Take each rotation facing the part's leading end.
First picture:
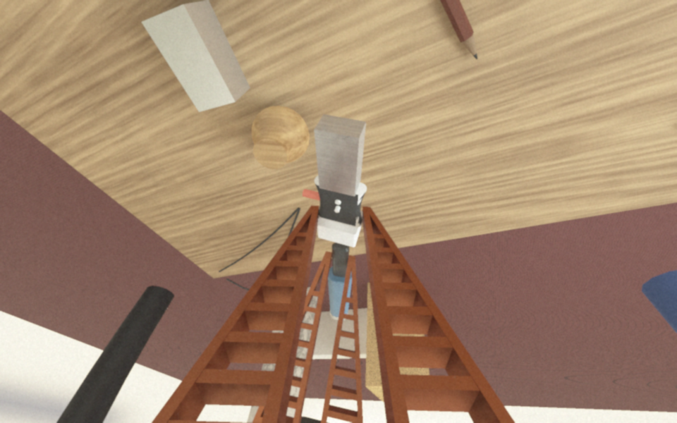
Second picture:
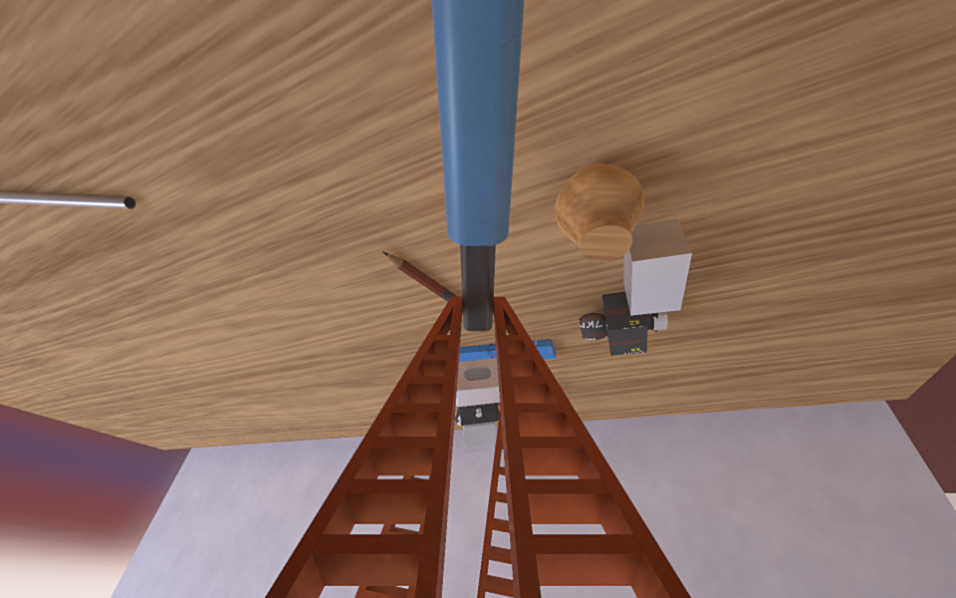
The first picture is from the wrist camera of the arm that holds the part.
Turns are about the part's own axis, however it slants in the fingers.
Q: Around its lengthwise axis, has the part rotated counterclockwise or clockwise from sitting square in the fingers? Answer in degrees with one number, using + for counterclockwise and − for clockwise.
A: 16.1
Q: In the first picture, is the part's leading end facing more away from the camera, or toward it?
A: away
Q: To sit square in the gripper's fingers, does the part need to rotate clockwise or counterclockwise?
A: clockwise
